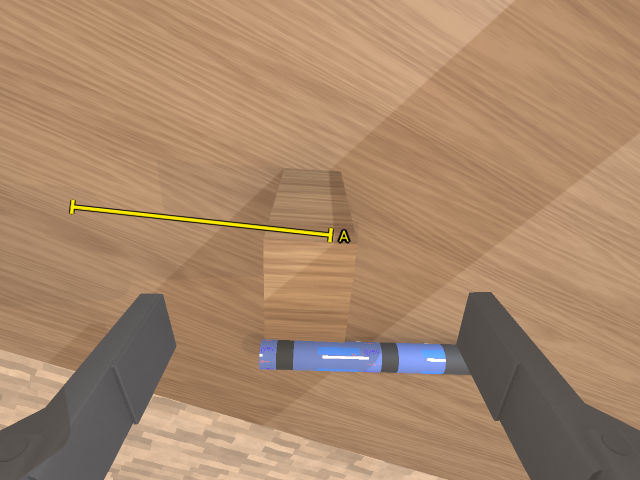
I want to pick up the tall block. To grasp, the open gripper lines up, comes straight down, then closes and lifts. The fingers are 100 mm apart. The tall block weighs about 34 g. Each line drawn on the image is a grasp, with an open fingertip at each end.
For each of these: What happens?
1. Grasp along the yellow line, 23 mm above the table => A finger hits the tall block on the way in.
